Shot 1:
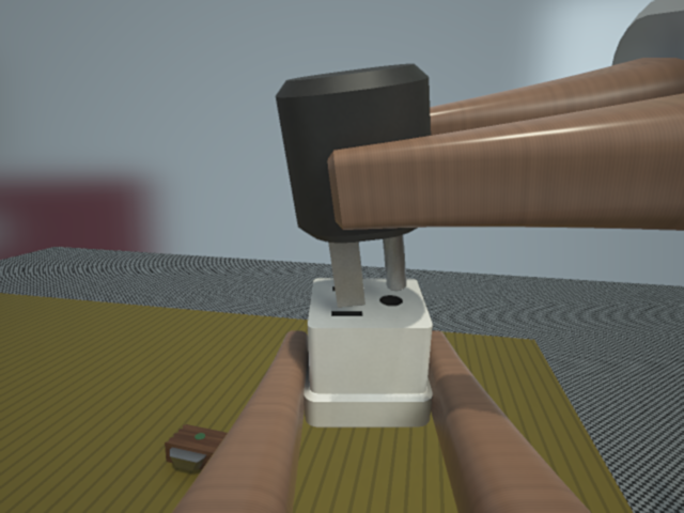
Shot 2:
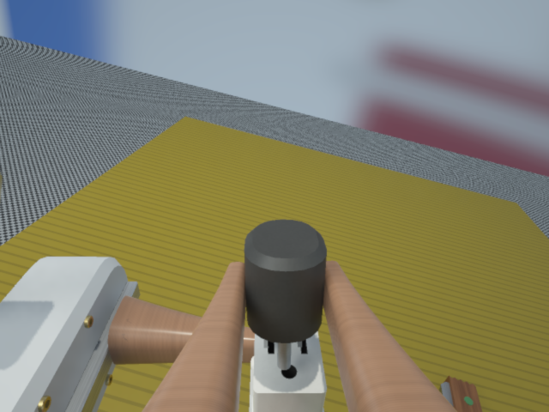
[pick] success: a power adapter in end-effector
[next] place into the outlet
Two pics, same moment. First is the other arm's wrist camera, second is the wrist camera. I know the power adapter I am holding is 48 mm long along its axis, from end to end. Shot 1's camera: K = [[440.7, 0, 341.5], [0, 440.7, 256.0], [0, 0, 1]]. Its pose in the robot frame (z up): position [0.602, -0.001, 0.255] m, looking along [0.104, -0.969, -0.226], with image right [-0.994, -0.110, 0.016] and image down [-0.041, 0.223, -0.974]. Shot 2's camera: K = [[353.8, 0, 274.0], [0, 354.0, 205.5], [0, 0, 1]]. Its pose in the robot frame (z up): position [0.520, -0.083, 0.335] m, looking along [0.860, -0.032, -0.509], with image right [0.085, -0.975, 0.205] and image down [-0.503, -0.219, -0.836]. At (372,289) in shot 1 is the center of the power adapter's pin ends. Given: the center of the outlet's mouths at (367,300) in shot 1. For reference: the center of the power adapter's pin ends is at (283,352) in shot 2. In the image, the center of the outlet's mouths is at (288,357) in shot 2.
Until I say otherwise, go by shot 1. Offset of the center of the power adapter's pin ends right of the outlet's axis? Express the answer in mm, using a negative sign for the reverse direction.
+1.1
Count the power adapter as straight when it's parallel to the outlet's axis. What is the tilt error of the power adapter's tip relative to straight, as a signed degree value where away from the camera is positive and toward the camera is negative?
+2°
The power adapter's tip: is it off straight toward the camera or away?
Away, by 2°.
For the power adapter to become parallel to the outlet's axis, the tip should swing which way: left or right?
left
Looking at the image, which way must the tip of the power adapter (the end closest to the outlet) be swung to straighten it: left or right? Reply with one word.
left
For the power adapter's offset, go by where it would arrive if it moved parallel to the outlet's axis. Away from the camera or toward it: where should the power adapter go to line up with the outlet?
Away from it
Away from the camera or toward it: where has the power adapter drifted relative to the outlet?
Toward it
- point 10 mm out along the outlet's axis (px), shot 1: (368,263)
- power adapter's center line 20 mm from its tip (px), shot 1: (364,210)
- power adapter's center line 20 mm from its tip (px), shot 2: (283,309)
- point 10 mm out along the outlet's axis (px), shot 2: (289,339)
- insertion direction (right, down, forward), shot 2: [-0.04, 0.86, 0.51]
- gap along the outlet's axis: 4.1 mm
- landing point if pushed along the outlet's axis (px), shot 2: (282,359)
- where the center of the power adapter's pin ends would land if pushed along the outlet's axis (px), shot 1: (371,304)
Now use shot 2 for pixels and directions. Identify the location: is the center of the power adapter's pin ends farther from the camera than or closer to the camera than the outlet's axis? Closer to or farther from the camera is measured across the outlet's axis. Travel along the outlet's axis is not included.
closer
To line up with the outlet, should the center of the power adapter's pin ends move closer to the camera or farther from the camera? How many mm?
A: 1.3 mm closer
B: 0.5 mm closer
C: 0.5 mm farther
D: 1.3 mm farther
D
